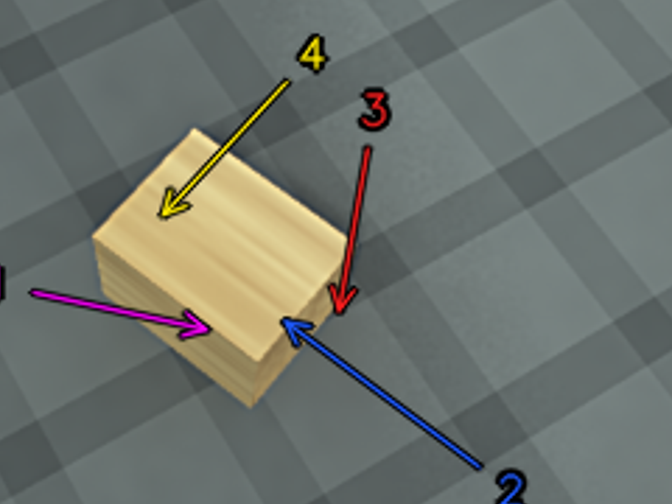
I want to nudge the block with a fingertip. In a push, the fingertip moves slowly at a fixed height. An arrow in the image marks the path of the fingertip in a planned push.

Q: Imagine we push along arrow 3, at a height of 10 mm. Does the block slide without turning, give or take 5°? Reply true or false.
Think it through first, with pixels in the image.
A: The push goes from [367, 148] to [339, 310].
In the image, it goes mostly down.
The center of mass is at [223, 270].
The push's line passes right of the center of mass.
Pushing down, right of the center of mass, turns it clockwise.
Answer: false
